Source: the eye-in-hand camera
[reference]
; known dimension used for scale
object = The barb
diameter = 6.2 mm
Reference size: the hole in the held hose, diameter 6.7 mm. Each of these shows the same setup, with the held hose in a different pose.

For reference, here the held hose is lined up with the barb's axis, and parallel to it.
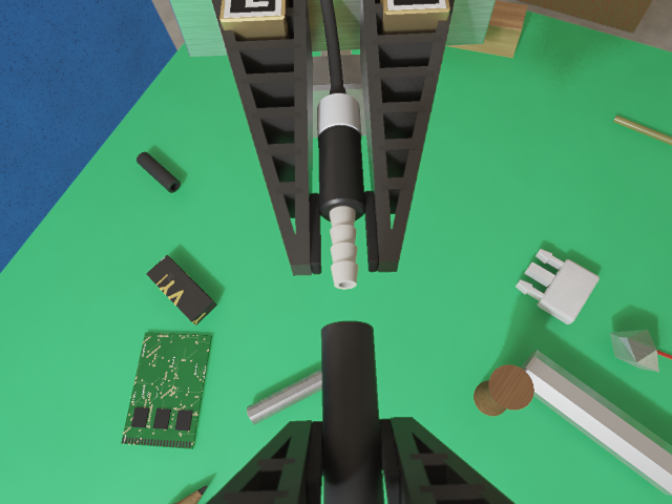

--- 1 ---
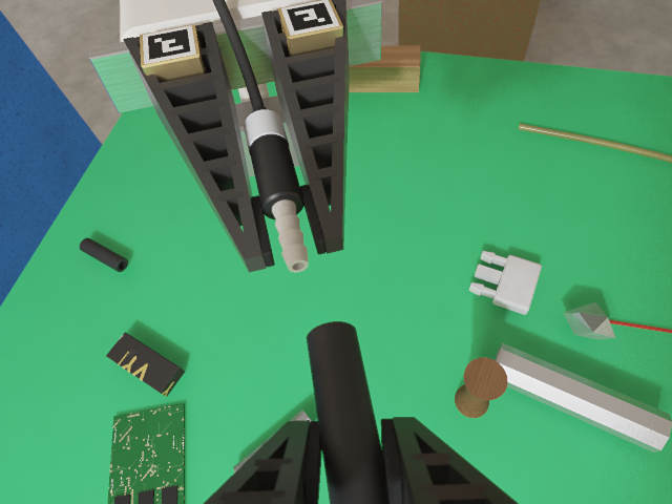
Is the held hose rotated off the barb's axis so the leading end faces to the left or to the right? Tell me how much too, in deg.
Right, 4°

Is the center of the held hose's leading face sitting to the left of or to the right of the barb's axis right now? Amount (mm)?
Right, 3.4 mm

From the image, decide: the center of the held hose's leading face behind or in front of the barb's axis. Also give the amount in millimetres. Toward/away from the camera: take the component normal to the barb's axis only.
Behind, 1.6 mm

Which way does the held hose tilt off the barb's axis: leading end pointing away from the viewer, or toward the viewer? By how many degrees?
Away, 4°

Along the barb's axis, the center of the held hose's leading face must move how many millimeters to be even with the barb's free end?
18.3 mm

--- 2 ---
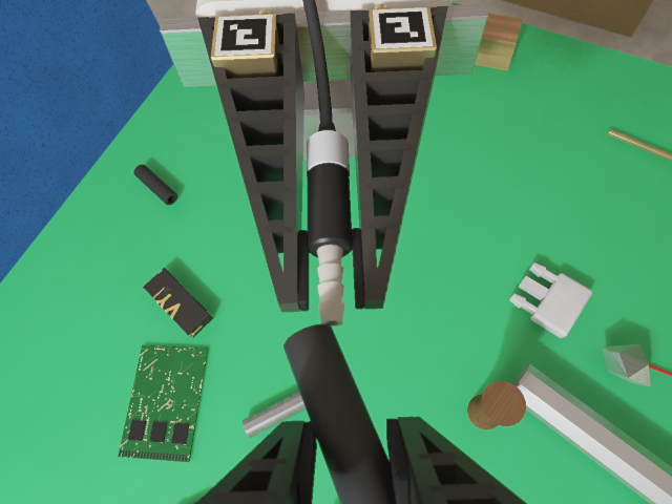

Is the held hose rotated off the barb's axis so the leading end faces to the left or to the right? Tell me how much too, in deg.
Left, 20°

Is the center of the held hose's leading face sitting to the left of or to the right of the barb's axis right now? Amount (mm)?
Left, 5.4 mm

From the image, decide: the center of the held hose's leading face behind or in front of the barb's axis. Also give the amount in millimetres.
In front, 4.2 mm

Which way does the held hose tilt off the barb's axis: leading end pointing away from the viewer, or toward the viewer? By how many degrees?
Away, 6°

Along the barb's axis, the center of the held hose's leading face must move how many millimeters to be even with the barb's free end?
4.3 mm

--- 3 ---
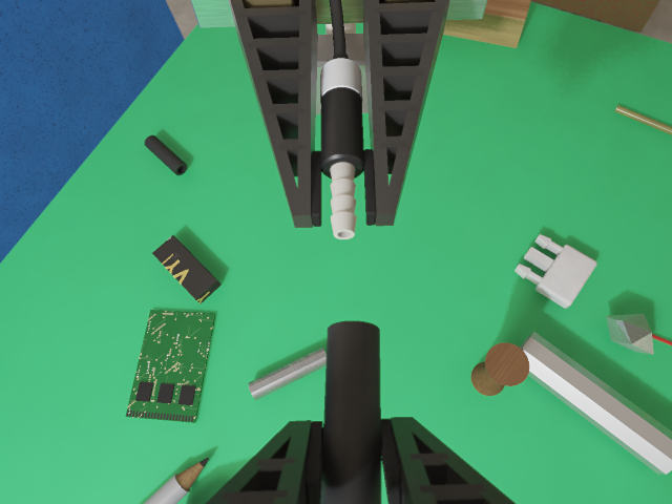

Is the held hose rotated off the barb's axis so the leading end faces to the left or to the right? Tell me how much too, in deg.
Right, 2°

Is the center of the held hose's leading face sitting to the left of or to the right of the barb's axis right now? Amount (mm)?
Right, 1.6 mm

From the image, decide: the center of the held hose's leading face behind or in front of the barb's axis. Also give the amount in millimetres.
In front, 0.5 mm

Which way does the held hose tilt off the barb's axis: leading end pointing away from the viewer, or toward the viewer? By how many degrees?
0°

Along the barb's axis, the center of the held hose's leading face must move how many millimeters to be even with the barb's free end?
23.0 mm

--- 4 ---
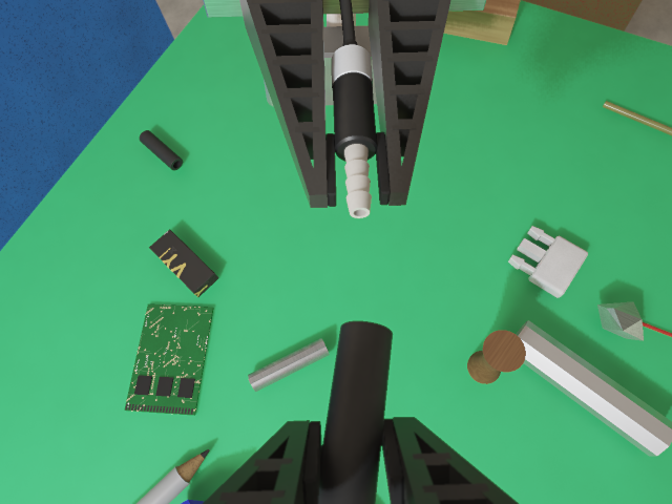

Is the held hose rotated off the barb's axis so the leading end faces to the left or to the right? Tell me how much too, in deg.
Right, 10°

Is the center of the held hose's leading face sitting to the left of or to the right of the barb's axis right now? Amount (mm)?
Right, 0.1 mm

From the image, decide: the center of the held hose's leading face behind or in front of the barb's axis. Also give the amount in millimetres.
In front, 1.6 mm

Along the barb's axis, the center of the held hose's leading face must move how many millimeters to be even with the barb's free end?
29.7 mm
